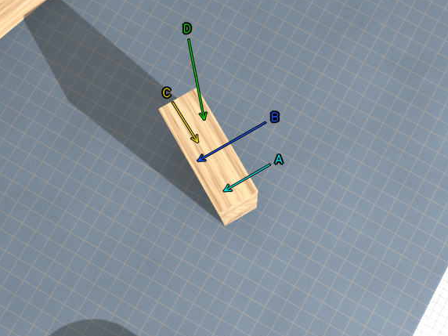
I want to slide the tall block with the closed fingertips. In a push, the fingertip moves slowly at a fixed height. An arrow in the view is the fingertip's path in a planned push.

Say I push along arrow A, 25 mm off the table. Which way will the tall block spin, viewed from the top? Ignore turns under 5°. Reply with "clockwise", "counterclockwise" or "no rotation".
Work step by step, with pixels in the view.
The push goes from (269, 164) to (224, 190).
In the view, it goes mostly left.
The center of mass is at (212, 163). Projected to the push's height, it's at (214, 168).
The push's line passes below the center of mass.
Pushing left, below the center of mass, turns it clockwise.
Answer: clockwise
